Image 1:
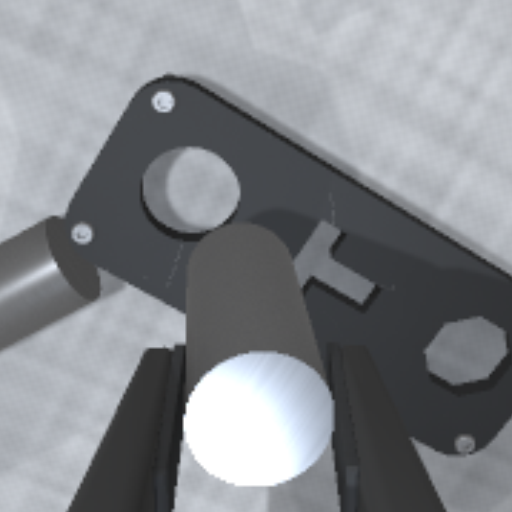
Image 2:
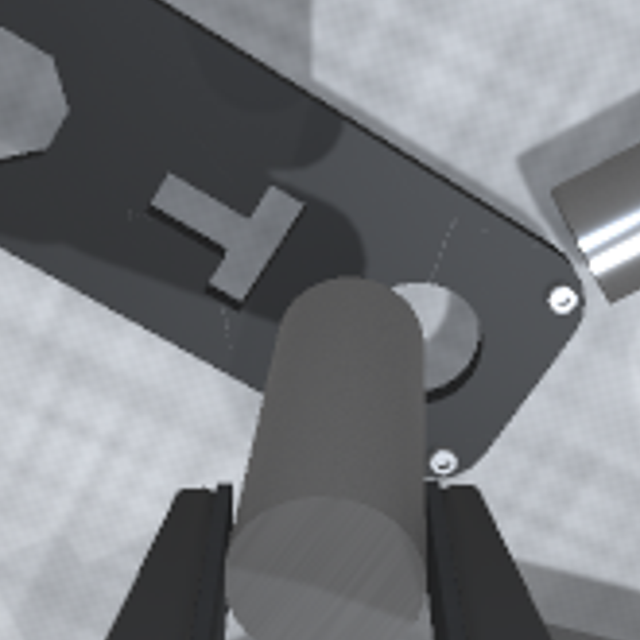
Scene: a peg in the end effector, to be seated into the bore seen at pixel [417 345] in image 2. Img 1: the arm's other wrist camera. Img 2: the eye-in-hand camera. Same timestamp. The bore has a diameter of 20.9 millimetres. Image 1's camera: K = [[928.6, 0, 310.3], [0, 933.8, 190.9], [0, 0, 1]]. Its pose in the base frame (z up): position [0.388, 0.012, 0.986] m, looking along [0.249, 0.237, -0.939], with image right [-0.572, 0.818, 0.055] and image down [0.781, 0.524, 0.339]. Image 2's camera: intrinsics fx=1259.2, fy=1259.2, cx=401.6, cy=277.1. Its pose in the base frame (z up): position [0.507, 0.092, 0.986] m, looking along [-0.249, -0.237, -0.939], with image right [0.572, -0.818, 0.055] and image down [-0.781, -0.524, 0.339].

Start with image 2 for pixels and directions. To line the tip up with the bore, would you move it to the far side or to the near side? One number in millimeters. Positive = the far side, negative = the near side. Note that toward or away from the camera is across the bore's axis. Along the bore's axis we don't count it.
9.8
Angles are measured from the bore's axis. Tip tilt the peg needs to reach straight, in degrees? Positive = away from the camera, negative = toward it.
+2.9°
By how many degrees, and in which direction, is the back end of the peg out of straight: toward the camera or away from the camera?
2.9°, away from the camera
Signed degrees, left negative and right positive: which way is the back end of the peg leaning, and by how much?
-4.1°
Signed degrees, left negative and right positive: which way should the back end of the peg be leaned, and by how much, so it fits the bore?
+4.1°
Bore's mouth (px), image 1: (190, 195)
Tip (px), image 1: (240, 273)
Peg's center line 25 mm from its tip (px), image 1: (248, 329)
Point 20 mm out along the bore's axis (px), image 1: (182, 231)
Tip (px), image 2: (351, 344)
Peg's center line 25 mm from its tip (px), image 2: (341, 435)
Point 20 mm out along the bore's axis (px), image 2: (426, 399)
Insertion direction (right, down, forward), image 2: [-0.05, -0.34, 0.94]
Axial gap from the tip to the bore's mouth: 20.2 mm
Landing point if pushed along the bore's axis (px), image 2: (348, 294)
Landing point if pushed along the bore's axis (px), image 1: (242, 233)
